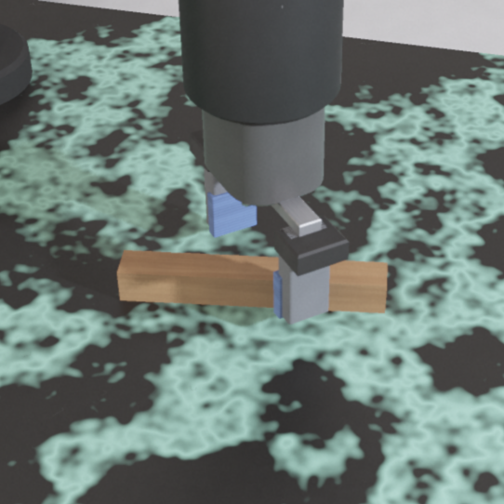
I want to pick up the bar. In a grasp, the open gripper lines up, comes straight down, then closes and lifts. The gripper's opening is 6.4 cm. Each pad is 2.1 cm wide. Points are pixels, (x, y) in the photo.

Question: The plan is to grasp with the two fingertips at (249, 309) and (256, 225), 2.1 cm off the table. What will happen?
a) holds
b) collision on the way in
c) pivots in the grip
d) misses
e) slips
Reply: d
